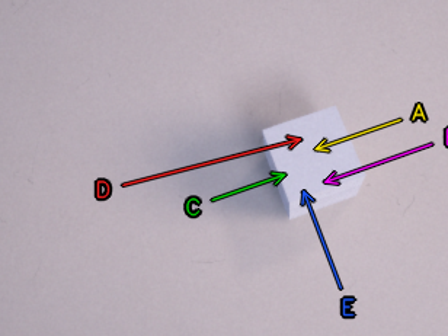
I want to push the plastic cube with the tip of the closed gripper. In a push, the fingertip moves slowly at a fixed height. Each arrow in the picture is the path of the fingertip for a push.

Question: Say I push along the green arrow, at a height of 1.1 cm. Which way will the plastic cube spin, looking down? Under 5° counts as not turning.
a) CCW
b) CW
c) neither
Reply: c
